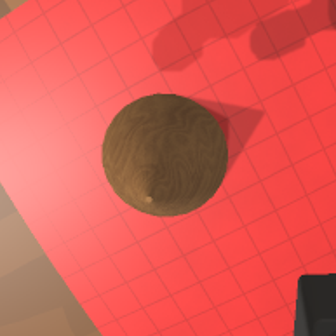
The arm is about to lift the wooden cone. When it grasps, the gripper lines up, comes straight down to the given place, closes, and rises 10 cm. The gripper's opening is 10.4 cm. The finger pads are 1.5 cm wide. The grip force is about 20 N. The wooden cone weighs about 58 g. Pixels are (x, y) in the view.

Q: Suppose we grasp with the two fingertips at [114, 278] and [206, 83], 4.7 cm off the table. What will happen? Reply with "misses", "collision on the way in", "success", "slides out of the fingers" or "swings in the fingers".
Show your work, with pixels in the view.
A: Way in: clear.
The fingers overlap it by 2.7 cm from their tips.
Width at the pads: 2.5 cm
Once gripped, the pads press on it about 25° from head-on.
Weight: about 58 g
Center of mass: [161, 165], 0.1 cm horizontally from the middle of where it's gripped
The pads can hold that.
Answer: success
